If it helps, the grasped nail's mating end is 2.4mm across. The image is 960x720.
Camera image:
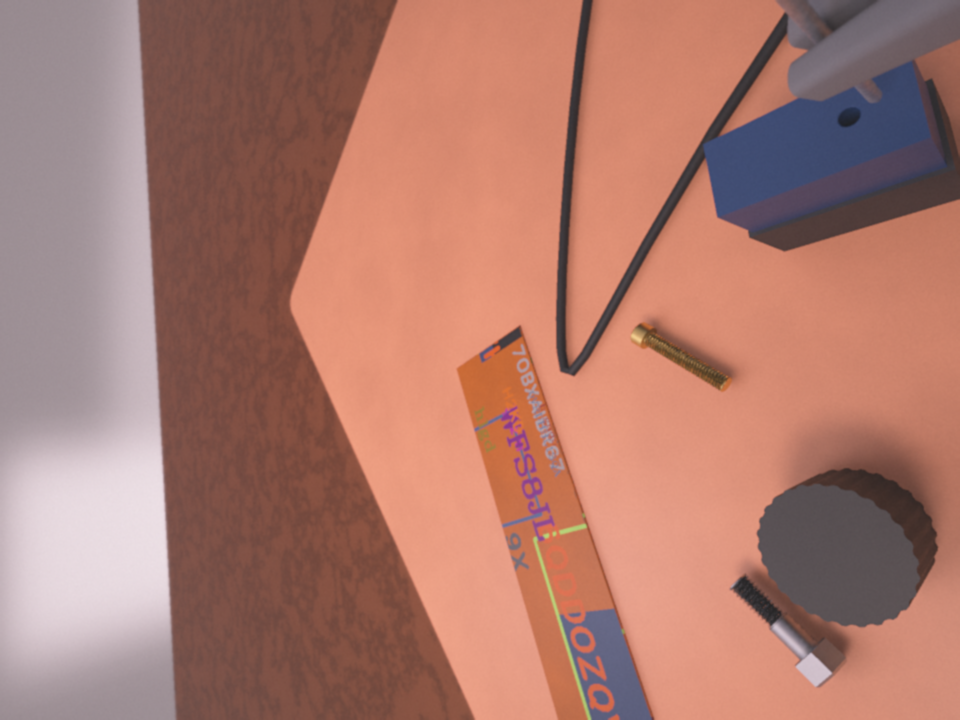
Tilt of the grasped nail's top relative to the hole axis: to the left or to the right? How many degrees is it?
0°

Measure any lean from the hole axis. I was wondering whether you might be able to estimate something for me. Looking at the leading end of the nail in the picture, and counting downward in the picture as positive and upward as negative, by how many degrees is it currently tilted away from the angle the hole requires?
-4°

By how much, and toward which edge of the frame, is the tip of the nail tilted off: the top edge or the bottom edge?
4° toward the top edge
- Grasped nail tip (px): x=878, y=101
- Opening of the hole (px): x=849, y=116
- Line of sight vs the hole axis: 24°
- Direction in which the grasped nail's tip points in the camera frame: [0.74, -0.07, 0.67]
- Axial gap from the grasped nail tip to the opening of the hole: 7.3 mm
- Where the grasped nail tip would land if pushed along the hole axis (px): x=886, y=112
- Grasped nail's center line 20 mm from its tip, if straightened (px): x=852, y=62
